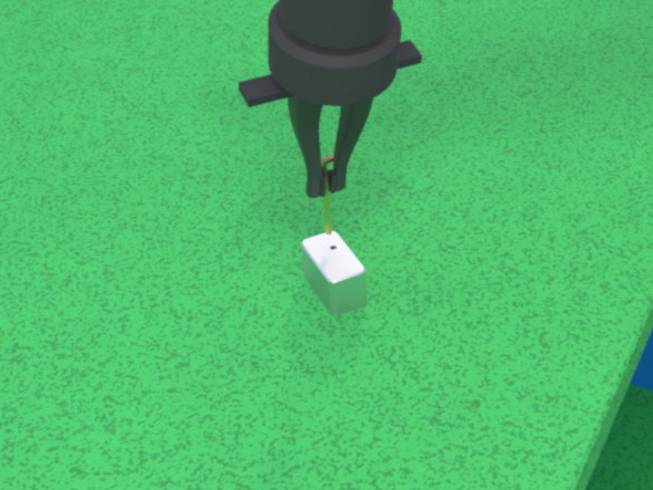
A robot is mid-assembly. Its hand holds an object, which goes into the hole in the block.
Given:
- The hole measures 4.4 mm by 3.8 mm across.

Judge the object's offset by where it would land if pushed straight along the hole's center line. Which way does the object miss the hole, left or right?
left

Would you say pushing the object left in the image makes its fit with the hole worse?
Yes

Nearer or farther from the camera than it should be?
farther
